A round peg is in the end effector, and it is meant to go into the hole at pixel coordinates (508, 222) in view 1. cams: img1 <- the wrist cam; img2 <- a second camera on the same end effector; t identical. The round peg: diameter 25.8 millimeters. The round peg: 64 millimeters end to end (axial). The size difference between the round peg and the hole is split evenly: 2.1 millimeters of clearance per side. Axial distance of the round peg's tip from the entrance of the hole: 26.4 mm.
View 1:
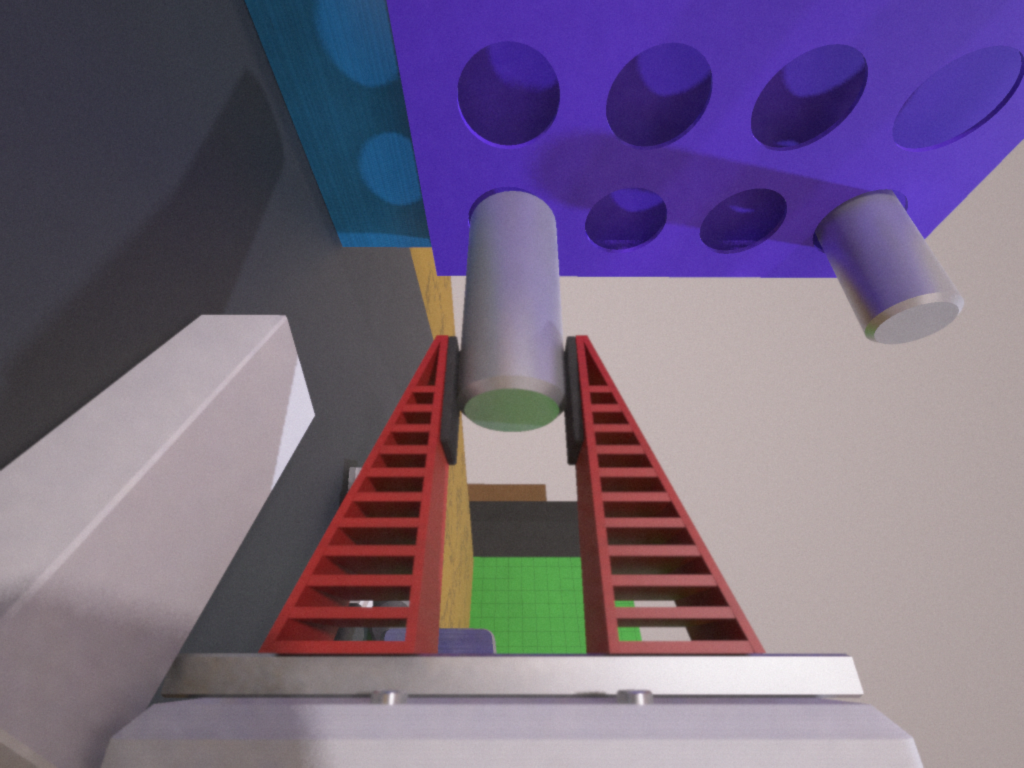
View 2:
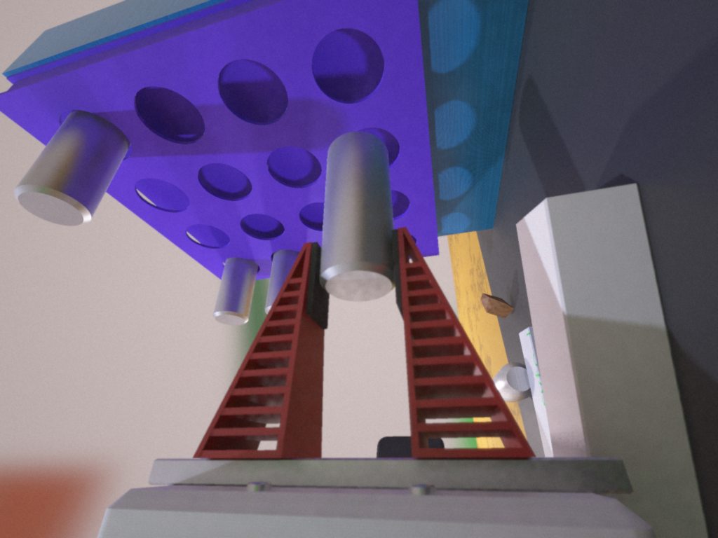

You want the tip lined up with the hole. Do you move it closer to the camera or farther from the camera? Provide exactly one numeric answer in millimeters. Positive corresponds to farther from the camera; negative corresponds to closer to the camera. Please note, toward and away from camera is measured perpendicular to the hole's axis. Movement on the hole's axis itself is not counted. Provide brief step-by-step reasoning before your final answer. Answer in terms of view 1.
View 1: tip at (512, 223), hole at (508, 222)
View 2: tip at (357, 154), hole at (348, 69)
Let g be the gap along the axis, d the offset away from view 1's camera, and s the offset to the right in view 1
s ≈ 1.5 mm
In view 1 it looks 0.5 mm out along the axis: 0.64 g + 0.77 d - 0.01 s = 0.5
In view 2 it looks 30.8 mm out along the axis: 0.47 g - 0.84 d + 0.27 s = 30.8
Solving: g = 26.5 mm, d = -21.4 mm
Answer: 21.4
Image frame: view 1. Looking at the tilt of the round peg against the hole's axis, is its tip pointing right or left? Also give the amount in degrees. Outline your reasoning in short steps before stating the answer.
Tip at (512, 223)
50 mm back along its center line: (512, 361)
If it were straight, that would be at (513, 361)
The difference has a component of 1.1 px left
At about 4.06 px/mm, that's 1.1 / 4.06 = 0.3 mm
Its tail end leans asin(0.3 / 50) = 0° that way
Answer: 0°
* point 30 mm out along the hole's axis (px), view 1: (508, 282)
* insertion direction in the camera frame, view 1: [0.00, -0.86, 0.51]
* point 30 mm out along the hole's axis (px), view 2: (347, 114)
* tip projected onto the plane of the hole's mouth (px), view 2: (357, 116)
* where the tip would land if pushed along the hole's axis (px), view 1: (512, 169)
